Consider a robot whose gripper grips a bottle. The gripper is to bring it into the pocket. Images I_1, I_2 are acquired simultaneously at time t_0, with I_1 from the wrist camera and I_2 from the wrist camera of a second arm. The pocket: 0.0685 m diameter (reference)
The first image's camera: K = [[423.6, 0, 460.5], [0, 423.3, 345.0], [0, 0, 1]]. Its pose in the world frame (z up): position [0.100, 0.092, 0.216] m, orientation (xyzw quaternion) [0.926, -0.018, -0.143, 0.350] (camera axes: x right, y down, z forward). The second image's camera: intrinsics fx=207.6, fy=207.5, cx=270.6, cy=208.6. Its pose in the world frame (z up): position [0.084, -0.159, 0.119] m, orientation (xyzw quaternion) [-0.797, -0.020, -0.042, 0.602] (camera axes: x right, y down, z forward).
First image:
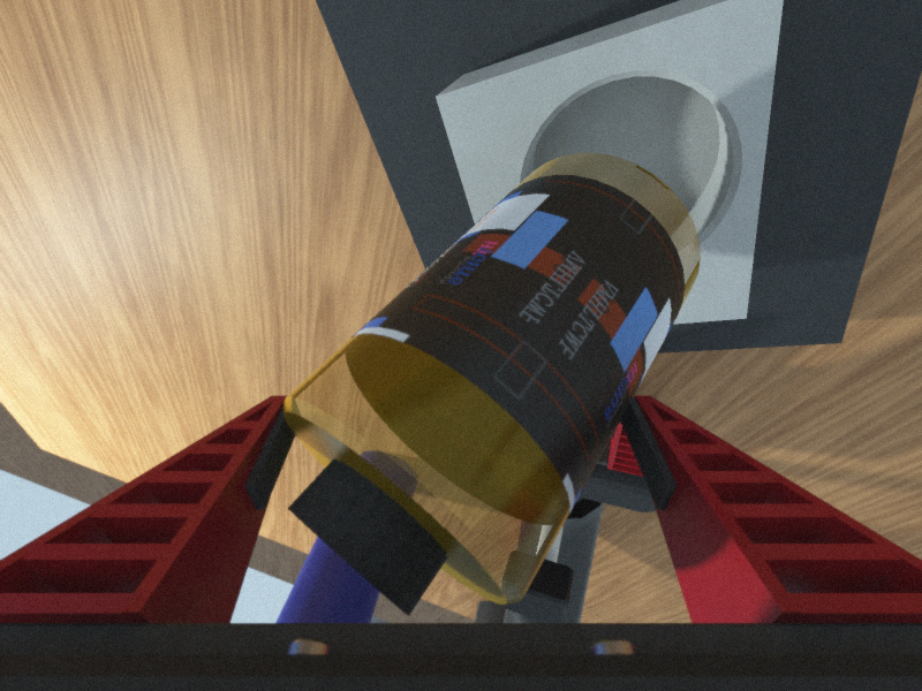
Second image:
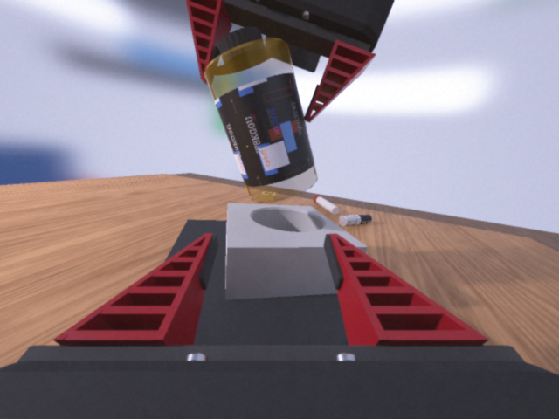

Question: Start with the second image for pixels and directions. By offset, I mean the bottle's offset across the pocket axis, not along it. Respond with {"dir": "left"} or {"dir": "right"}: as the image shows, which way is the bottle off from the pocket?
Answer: {"dir": "left"}
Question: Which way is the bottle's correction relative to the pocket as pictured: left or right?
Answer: Right
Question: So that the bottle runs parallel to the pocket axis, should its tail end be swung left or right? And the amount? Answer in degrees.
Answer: 22 deg right
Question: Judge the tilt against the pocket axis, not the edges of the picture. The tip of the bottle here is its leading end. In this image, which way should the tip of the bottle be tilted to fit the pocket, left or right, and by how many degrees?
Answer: Left, 22 degrees
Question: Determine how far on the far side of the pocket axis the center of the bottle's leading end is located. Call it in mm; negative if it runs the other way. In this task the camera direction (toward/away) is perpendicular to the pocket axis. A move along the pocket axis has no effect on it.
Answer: -7
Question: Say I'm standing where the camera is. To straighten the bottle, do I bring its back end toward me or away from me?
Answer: Away
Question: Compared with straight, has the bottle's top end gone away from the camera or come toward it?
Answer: Toward
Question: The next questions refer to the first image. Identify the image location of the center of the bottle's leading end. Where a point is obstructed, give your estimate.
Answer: (596, 246)
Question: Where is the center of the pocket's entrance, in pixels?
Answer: (621, 190)
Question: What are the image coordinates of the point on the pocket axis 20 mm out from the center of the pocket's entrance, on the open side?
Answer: (622, 214)
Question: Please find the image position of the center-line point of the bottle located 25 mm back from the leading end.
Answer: (559, 293)
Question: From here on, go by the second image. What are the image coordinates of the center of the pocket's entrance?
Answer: (287, 217)
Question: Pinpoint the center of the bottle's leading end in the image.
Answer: (283, 188)
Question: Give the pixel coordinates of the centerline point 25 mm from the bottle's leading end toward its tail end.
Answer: (275, 160)
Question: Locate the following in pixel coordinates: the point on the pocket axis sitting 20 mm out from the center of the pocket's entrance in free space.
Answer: (290, 197)
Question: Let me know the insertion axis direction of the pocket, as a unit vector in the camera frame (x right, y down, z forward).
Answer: [-0.09, 0.96, 0.27]
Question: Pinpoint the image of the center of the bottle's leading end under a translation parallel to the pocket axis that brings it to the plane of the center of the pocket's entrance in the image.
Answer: (280, 219)
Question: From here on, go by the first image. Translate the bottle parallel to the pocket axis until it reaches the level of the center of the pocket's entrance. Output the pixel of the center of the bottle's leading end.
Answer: (597, 208)
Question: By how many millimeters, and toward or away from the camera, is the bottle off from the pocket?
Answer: 6 mm away from the camera.
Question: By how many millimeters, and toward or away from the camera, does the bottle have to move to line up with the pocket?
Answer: 6 mm toward the camera.
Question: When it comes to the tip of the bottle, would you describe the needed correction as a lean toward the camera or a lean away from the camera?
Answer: Away
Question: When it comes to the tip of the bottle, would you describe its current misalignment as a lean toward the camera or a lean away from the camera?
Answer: Toward
